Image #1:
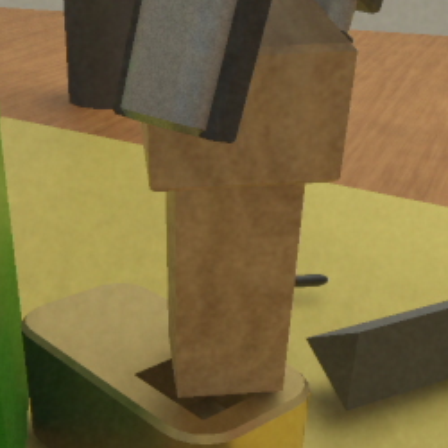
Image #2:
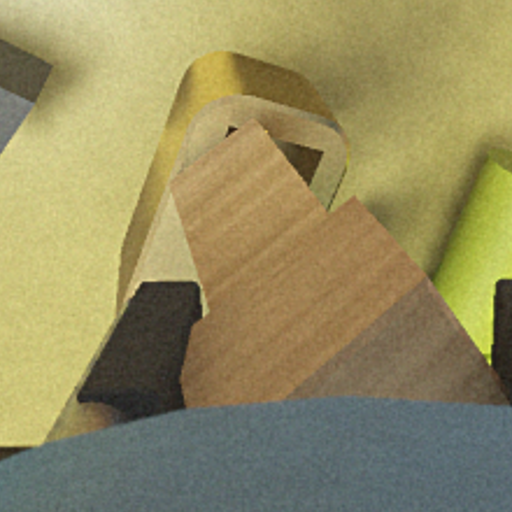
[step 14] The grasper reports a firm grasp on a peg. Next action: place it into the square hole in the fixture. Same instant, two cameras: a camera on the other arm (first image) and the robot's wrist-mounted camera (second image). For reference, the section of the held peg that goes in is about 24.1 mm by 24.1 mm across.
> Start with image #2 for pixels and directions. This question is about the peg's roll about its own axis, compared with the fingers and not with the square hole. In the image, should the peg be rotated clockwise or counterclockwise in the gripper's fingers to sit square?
clockwise

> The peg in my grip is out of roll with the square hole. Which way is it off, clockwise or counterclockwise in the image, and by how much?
Clockwise, by 35°.

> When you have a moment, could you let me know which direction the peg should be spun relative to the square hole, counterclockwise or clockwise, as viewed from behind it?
Counterclockwise

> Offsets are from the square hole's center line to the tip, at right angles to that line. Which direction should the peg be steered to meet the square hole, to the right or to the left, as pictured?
It should be steered to the right.

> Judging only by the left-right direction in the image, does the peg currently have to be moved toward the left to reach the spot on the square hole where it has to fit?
No

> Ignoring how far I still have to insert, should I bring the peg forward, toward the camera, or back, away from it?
I should bring it back.

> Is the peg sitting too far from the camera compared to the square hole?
No

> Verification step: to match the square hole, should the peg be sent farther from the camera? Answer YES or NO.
YES

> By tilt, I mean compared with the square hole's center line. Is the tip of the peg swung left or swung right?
It's swung left.

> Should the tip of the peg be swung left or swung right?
It should be swung right.
